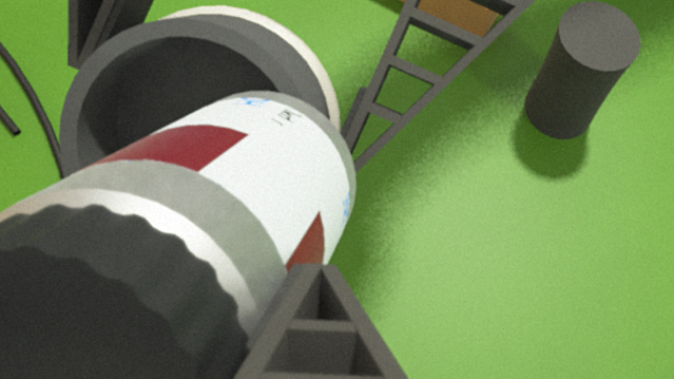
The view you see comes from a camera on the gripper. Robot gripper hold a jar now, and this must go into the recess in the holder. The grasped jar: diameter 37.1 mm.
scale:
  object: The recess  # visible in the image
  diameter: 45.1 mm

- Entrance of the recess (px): [186, 147]
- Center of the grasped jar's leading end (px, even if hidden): [266, 179]
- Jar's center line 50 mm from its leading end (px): [167, 280]
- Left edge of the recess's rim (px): [76, 146]
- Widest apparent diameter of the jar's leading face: 163 px
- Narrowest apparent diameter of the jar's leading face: 153 px
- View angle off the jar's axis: 22 degrees
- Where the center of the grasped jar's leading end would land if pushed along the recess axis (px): [267, 178]

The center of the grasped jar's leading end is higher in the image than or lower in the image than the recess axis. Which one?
Lower

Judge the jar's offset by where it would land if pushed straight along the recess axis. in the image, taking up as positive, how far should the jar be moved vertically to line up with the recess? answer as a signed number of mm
+7 mm

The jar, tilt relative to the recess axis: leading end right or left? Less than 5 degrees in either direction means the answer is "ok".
ok
